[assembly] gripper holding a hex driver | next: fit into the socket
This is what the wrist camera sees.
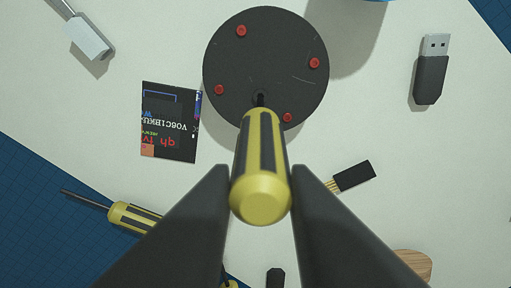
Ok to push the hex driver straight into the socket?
Yes. It's lined up and straight, so guide it straight in.

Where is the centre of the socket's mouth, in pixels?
(260, 96)

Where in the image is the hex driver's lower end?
(260, 98)

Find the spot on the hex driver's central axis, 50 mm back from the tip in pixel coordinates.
(260, 137)

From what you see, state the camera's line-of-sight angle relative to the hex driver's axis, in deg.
17°

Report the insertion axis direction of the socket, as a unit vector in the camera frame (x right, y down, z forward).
[0.02, -0.41, 0.91]

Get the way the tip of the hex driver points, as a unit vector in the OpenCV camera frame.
[0.02, -0.41, 0.91]

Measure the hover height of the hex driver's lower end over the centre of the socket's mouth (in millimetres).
2.6 mm

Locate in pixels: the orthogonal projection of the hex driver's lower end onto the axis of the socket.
(260, 98)
